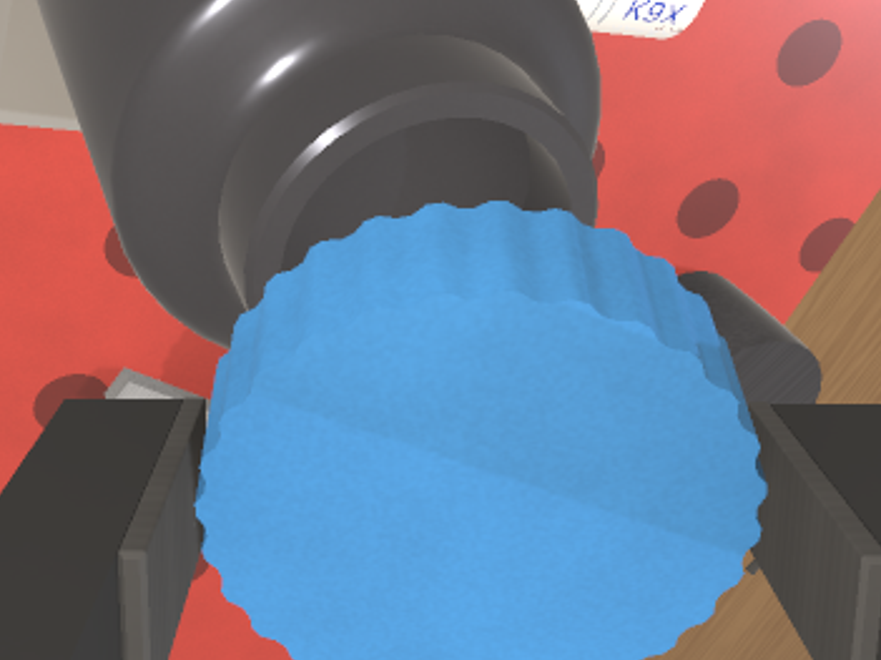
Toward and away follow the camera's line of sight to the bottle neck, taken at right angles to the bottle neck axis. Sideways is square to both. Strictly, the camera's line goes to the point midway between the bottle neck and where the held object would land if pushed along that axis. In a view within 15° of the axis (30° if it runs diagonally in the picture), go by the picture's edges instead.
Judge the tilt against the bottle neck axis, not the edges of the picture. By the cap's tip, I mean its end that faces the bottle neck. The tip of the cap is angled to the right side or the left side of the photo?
It is angled to the right side.

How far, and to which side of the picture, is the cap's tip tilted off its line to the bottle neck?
17° to the right

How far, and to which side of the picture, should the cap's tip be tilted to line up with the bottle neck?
17° to the left

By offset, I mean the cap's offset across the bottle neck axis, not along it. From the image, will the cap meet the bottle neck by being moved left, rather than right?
No

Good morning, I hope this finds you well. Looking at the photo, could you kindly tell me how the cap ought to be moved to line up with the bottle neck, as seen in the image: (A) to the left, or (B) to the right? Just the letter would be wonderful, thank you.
B

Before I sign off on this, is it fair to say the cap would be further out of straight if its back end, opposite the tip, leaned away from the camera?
No

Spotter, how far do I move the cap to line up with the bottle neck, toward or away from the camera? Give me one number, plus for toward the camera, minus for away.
-6.3 mm
